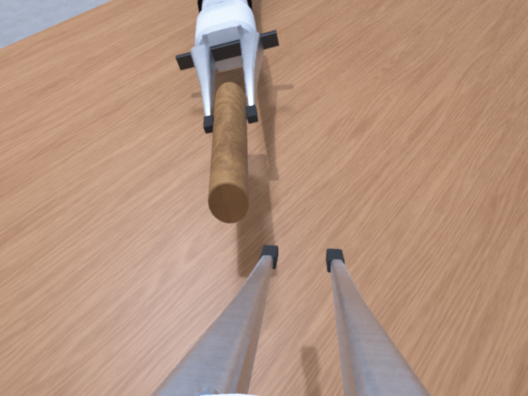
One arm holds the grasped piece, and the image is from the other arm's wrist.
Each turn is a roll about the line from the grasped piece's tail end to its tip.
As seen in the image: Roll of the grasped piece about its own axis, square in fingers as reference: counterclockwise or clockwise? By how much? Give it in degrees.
clockwise, 11°

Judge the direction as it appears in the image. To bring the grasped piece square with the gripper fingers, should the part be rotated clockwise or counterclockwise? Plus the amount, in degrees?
counterclockwise, 11°

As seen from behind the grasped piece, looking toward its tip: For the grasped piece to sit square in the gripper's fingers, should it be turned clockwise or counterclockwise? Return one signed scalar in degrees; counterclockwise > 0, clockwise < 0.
-11

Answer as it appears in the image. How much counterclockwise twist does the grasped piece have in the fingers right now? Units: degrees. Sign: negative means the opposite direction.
-11
